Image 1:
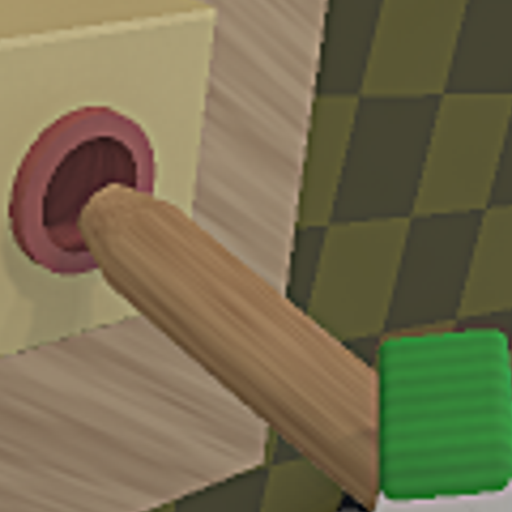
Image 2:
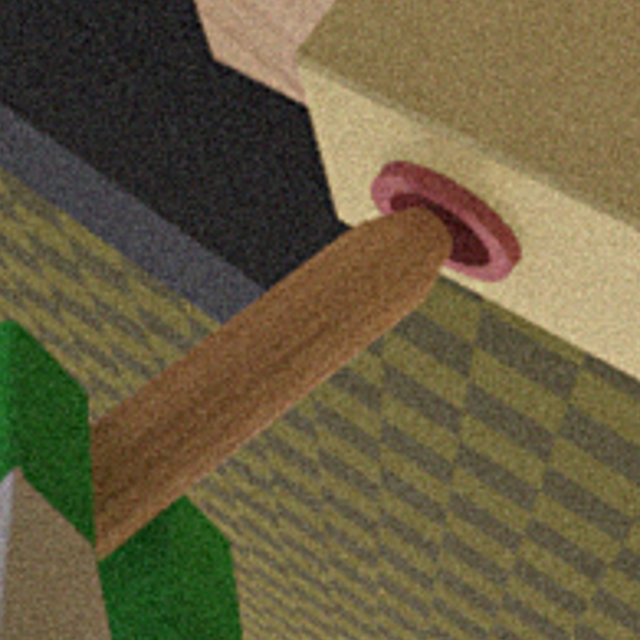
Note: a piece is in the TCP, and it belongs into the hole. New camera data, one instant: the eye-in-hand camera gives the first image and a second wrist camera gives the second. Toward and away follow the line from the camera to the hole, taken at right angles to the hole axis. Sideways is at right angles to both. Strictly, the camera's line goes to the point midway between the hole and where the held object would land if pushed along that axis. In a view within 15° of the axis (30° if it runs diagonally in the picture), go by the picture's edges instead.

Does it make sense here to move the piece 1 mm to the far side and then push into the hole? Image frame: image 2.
Not yet. Tilt the piece's rear end 14° right and 15° to the far side, pivoting on its tip. Then make that move, and push it straight in.
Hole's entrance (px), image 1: [90, 195]
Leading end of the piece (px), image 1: [100, 209]
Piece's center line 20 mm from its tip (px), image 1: [321, 399]
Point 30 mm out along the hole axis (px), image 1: [435, 381]
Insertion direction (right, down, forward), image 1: [-0.78, -0.32, 0.54]
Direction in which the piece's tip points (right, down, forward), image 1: [-0.76, -0.57, 0.31]
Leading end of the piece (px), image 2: [428, 232]
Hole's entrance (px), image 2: [438, 229]
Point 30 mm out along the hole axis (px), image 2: [187, 583]
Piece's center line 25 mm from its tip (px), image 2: [166, 436]
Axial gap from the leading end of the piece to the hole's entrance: 1 mm
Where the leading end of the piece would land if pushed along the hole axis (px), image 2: [435, 223]
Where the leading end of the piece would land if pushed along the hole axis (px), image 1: [92, 204]
